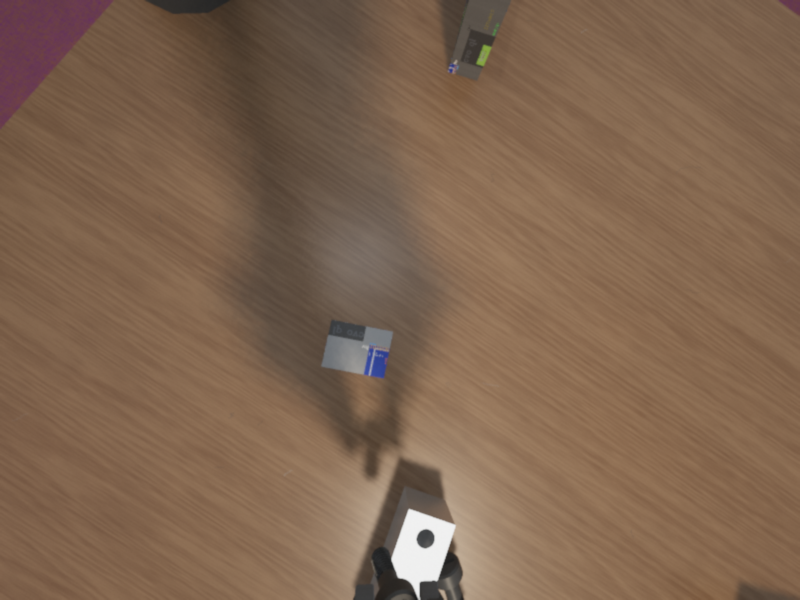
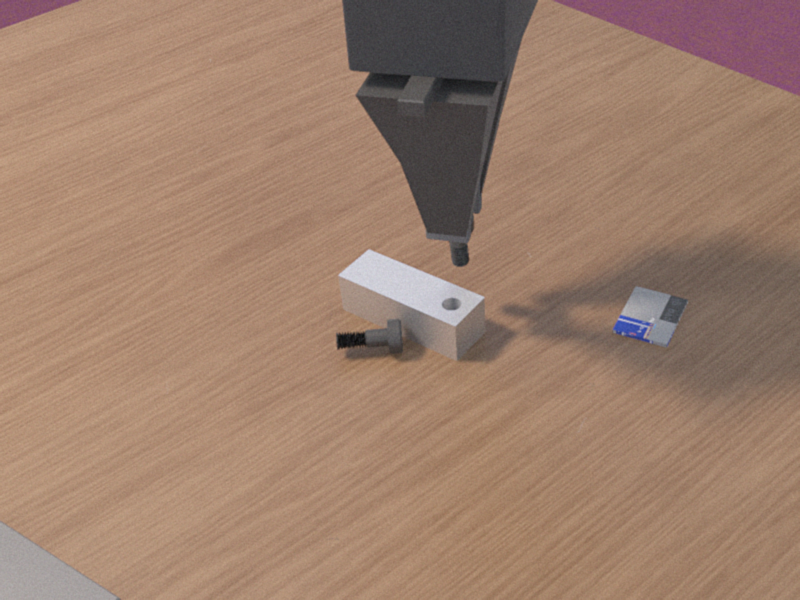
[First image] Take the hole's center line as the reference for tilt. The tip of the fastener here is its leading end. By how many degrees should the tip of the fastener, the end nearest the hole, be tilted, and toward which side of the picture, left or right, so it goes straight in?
12° to the right
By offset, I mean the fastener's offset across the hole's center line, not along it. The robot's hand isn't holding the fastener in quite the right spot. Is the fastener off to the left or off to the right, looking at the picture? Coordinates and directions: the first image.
It's off to the left.
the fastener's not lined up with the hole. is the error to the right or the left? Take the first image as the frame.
to the left
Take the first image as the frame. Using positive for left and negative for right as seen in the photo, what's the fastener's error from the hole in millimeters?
+20 mm
